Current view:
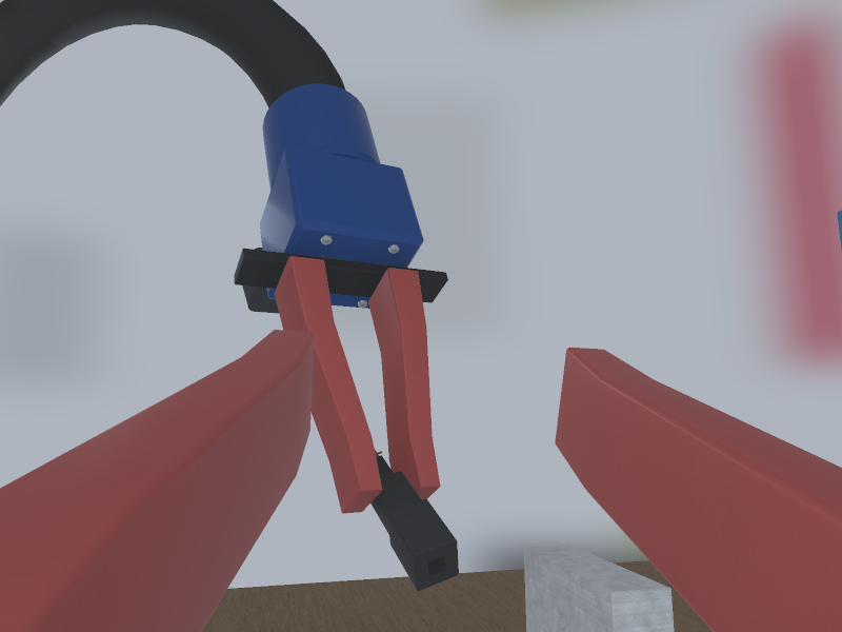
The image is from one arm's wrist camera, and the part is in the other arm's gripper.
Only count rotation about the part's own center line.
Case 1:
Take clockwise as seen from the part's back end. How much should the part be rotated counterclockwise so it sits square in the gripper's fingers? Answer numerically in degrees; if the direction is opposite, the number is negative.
18
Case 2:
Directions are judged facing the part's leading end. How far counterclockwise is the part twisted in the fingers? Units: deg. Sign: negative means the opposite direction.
18
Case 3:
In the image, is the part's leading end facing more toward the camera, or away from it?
toward
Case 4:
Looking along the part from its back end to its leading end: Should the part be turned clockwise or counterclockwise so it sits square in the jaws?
counterclockwise
